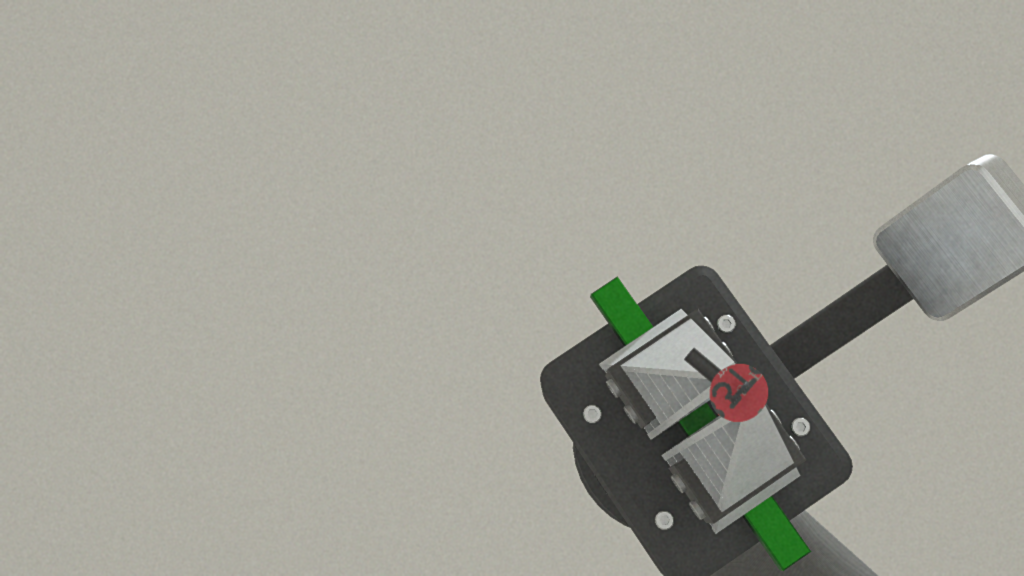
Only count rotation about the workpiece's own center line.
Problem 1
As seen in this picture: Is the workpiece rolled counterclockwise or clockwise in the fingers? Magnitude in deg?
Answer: counterclockwise, 15.0°
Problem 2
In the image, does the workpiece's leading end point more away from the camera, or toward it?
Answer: toward
